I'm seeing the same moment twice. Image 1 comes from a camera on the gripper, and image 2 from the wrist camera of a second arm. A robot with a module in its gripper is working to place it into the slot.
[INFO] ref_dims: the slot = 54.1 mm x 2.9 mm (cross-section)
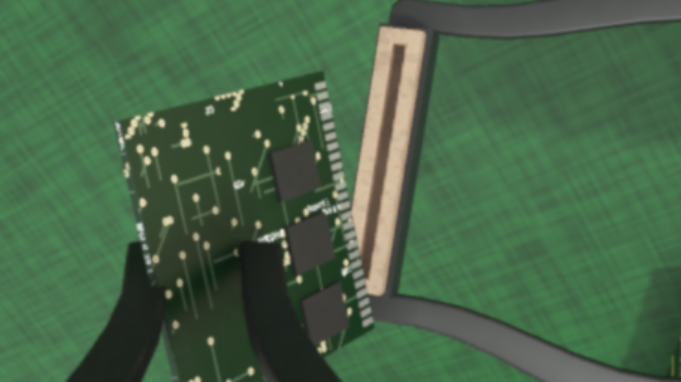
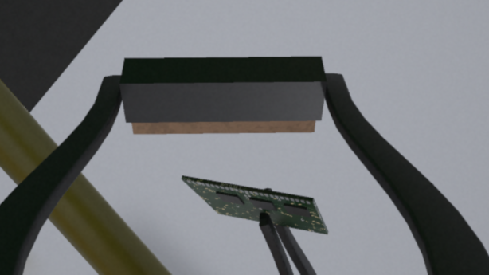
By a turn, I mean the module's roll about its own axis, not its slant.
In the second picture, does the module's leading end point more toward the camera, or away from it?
toward

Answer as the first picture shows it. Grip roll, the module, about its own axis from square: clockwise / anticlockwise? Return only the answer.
anticlockwise

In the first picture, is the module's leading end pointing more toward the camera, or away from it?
away

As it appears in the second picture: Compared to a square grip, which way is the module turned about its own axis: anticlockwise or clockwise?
clockwise
